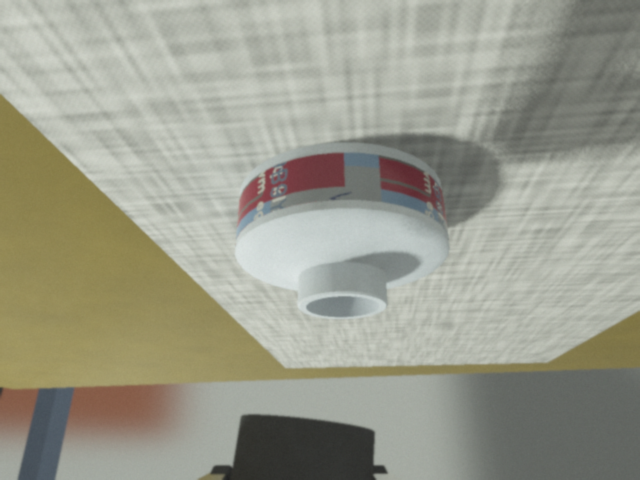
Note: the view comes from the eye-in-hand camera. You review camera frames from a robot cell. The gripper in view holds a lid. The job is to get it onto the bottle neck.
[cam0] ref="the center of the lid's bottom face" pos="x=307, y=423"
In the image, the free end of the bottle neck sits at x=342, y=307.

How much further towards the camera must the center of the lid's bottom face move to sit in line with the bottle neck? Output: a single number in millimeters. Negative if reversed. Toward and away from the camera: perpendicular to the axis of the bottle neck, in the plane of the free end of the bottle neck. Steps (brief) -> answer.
Leading end at x=307, y=423, bottle neck at x=342, y=307
Gap along the axis ≈ 41.2 mm
Pushed straight on, it lands at x=308, y=279
Its miss has a component of 27.7 px towards the camera
Scale that way ≈ 0.93 px/mm
Offset = 27.7 / 0.93 = 29.8 mm
Answer: -29.8
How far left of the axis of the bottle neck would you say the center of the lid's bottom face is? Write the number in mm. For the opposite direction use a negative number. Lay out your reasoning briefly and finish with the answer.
Leading end at x=307, y=423, bottle neck at x=342, y=307
Gap along the axis ≈ 41.2 mm
Pushed straight on, it lands at x=308, y=279
Its miss has a component of 33.4 px left
Scale that way ≈ 2.99 px/mm
Offset = 33.4 / 2.99 = 11.2 mm
Answer: 11.2
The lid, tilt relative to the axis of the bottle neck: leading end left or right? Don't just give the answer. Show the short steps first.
Leading end at x=307, y=423
10 mm back along its center line: x=303, y=464
If it were straight, that would be at x=307, y=465
The difference has a component of 4.1 px left
At about 3.84 px/mm, that's 4.1 / 3.84 = 1.1 mm
Its back end leans asin(1.1 / 10) = 6° that way, so its leading end points right
Answer: right
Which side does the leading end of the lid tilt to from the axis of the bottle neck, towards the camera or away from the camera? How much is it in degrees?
away, 1 degree
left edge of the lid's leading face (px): x=241, y=416
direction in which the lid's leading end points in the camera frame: [0.11, -0.89, 0.43]
